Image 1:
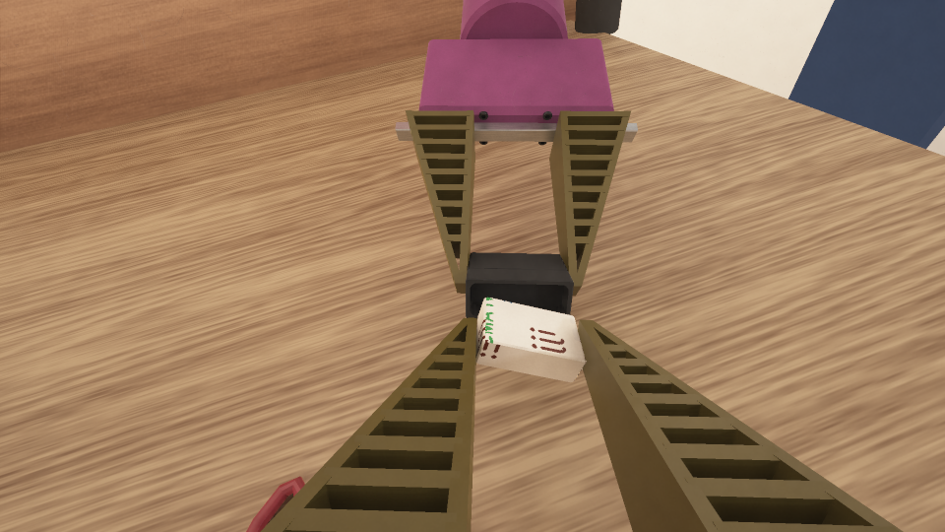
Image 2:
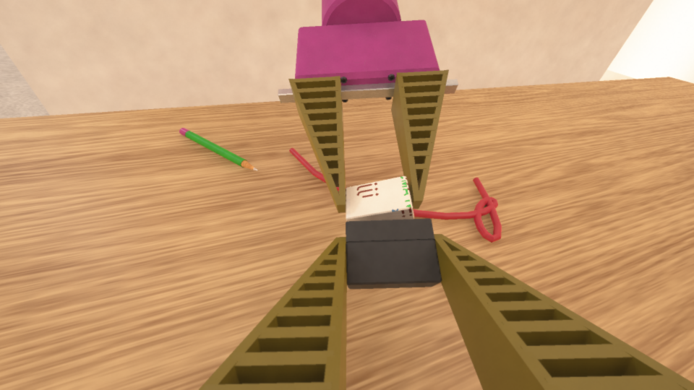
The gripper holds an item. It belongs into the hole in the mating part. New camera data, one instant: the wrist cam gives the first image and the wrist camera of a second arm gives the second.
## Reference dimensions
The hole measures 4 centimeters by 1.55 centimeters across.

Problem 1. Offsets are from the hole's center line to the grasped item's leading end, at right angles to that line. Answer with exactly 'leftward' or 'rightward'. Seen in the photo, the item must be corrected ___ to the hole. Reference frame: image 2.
rightward
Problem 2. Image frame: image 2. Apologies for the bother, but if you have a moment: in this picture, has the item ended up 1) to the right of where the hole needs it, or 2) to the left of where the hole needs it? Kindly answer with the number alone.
2
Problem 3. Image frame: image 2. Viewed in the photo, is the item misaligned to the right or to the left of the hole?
Left
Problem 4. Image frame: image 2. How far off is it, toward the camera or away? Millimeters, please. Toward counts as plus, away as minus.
-4 mm
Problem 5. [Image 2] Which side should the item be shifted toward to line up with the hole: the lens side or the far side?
the lens side
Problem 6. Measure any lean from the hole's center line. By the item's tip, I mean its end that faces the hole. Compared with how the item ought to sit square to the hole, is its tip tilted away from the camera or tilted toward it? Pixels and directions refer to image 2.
Toward it
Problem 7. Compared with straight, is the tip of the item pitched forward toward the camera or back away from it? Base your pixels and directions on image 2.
The tip is pitched forward toward the camera.
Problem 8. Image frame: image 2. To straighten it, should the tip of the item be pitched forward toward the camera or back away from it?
The tip should be pitched back away from the camera.
